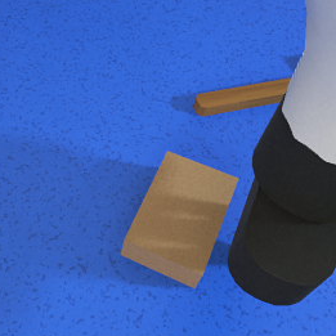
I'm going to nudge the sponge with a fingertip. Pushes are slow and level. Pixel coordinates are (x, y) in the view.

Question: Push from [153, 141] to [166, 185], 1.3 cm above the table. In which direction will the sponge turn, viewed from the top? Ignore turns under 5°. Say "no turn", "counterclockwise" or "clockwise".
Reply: clockwise
